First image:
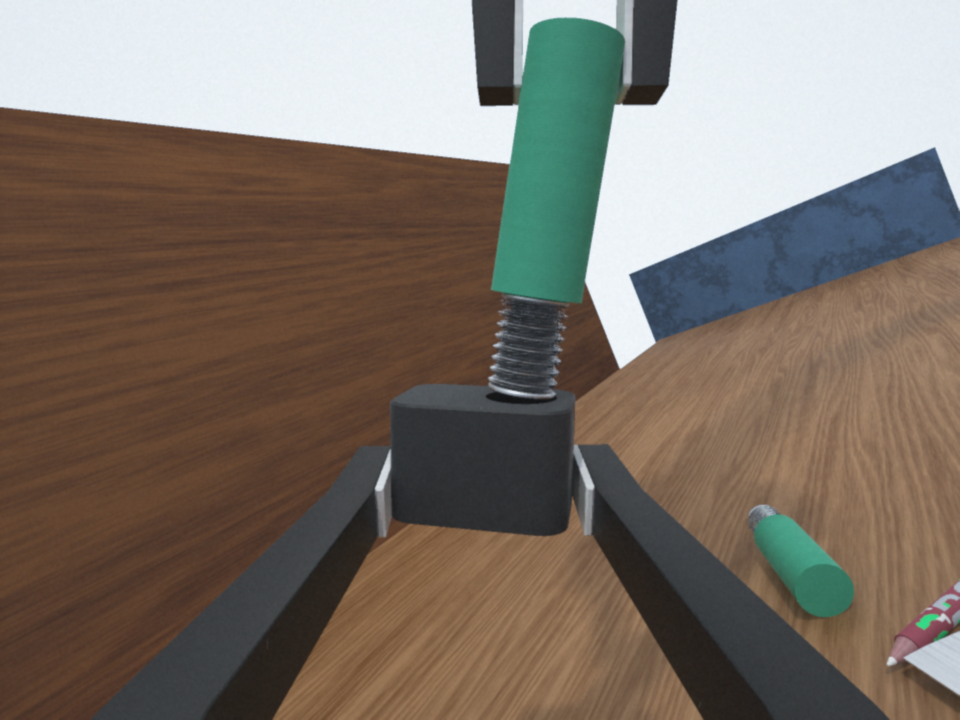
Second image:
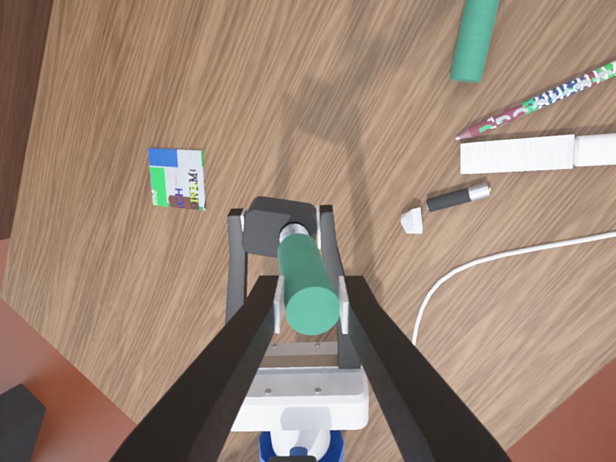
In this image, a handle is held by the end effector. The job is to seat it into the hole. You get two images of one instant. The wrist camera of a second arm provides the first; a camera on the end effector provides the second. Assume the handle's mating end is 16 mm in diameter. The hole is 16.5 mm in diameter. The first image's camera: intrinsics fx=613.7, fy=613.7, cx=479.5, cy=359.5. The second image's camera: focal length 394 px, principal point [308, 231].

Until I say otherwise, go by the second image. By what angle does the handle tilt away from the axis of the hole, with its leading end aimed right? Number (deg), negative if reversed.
-7.6

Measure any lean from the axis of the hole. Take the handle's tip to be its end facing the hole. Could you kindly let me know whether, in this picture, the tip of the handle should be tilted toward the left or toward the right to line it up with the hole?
The tip should be tilted toward the right.

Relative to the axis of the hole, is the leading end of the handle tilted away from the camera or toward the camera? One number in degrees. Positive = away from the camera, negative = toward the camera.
+1.1

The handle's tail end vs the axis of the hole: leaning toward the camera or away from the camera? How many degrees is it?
toward, 1.1°
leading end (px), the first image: [521, 392]
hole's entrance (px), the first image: [521, 396]
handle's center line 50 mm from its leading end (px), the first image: [556, 169]
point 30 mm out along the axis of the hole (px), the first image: [523, 265]
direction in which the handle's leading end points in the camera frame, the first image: [-0.14, 0.98, 0.14]
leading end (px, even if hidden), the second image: [293, 236]
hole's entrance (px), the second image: [294, 235]
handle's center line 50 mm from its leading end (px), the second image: [304, 277]
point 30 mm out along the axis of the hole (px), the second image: [291, 258]
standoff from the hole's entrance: 1 mm
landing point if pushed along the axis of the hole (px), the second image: [293, 235]
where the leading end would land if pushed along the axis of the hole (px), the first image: [520, 396]
